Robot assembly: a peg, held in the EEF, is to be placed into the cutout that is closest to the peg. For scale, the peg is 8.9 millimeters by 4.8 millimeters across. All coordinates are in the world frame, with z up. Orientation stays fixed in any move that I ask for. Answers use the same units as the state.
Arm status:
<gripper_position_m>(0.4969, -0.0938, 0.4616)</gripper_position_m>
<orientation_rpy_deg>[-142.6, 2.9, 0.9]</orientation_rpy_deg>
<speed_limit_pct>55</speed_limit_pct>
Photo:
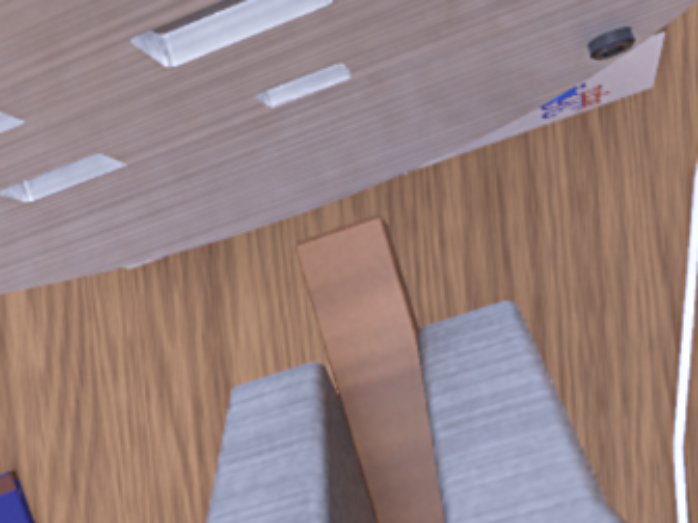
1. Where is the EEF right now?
(0.4969, -0.0938, 0.4616)
